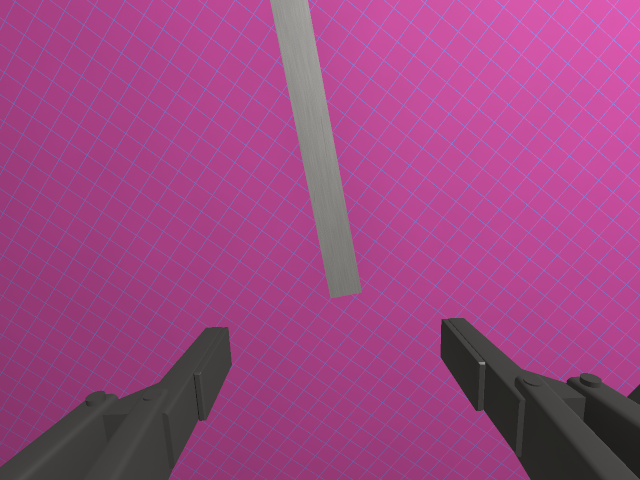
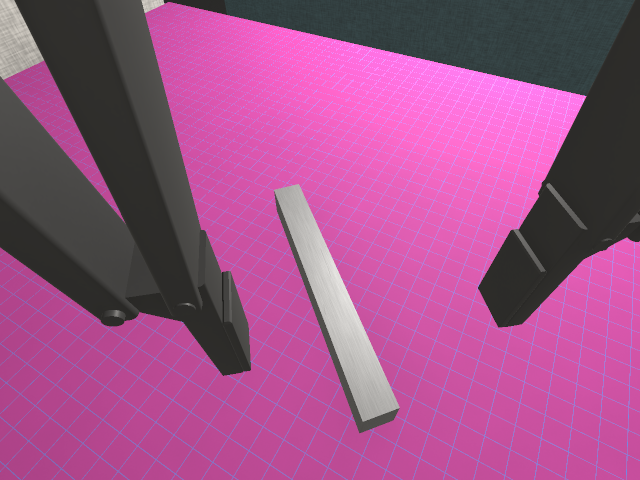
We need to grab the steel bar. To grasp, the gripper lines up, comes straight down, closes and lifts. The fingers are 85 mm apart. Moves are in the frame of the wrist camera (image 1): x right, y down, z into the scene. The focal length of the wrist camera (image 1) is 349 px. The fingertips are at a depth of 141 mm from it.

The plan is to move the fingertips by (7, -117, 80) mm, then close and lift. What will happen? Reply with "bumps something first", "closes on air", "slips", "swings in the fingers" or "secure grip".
secure grip
